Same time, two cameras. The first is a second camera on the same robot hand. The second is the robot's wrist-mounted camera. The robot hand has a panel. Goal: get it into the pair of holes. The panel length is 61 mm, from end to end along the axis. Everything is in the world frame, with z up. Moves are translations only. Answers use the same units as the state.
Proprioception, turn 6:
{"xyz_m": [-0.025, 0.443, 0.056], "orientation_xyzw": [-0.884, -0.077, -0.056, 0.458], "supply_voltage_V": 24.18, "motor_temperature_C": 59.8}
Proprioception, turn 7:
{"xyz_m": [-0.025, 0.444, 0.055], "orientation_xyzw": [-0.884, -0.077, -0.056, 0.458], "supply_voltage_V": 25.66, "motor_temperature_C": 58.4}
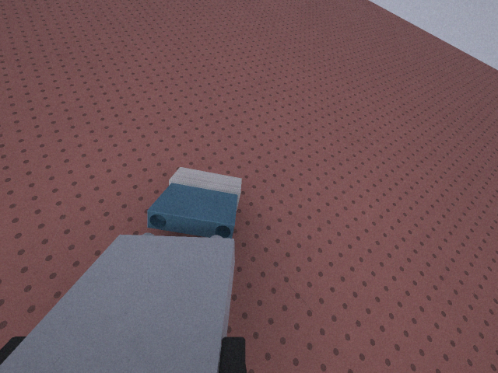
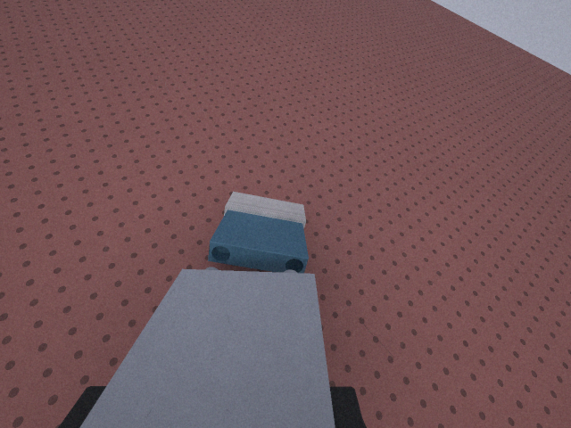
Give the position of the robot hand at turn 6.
[-0.025, 0.443, 0.056]

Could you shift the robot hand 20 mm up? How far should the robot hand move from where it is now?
[0.000, 0.000, 0.020]
